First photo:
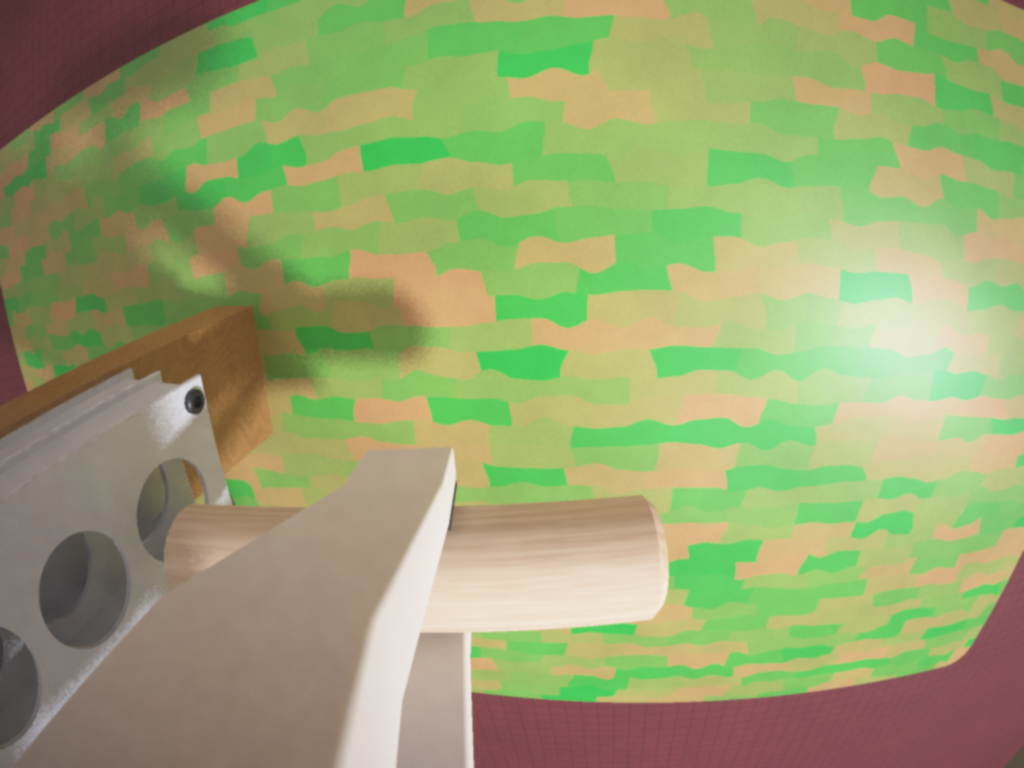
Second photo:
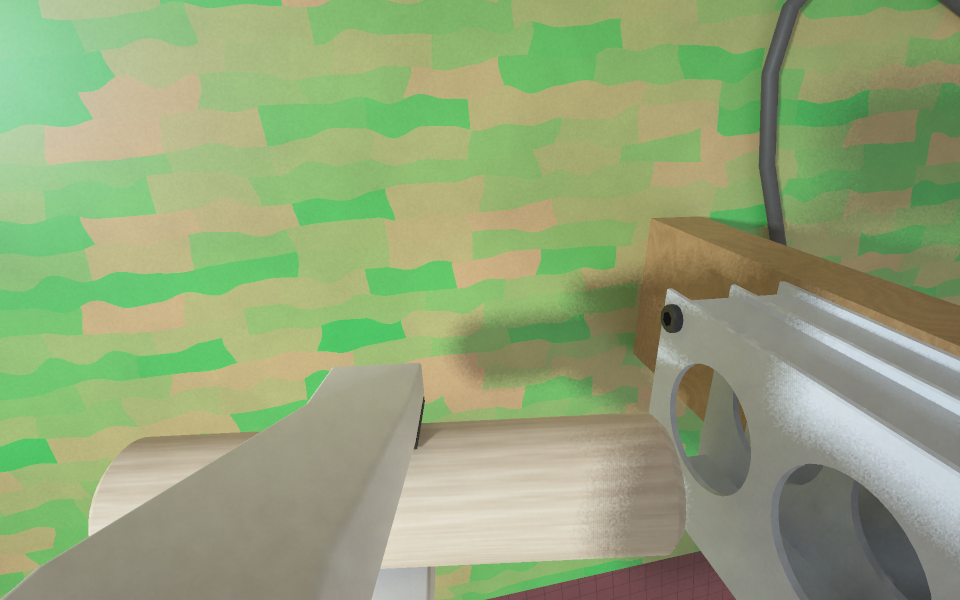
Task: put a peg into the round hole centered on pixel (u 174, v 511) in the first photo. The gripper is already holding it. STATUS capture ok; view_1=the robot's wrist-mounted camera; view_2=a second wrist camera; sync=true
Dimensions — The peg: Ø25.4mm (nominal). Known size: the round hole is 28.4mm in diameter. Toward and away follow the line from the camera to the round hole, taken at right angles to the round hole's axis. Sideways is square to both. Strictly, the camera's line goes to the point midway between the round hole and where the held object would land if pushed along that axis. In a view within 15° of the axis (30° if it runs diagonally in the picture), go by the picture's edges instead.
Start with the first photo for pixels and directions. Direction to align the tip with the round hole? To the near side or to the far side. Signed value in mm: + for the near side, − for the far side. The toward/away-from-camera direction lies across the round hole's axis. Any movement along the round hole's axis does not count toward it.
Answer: -9

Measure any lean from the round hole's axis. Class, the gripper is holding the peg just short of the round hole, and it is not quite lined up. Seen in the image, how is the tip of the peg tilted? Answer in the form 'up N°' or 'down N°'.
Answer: down 10°

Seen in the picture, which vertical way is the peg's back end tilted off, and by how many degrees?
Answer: Up, 10°

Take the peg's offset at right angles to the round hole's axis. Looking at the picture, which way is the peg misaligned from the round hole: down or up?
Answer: Down

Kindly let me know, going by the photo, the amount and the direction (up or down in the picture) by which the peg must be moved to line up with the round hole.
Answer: Up, 10 mm

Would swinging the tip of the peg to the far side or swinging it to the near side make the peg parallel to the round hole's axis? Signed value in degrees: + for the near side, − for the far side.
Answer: -5

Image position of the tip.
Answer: (191, 557)

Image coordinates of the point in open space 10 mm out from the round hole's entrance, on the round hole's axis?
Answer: (201, 518)

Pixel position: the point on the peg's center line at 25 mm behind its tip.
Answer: (284, 565)

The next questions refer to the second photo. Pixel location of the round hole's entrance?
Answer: (705, 427)

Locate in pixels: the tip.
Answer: (663, 479)

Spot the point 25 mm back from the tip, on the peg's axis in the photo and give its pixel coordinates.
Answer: (531, 486)

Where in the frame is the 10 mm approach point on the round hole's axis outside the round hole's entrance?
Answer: (663, 432)

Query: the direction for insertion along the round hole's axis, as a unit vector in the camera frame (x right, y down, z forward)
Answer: [0.98, -0.06, 0.18]

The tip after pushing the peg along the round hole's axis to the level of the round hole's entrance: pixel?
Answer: (747, 468)

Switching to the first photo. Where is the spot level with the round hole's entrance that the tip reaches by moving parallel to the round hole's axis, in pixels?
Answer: (142, 540)

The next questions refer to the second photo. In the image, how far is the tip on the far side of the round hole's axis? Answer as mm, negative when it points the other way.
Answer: -10

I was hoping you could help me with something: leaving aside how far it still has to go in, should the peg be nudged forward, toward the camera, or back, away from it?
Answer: back
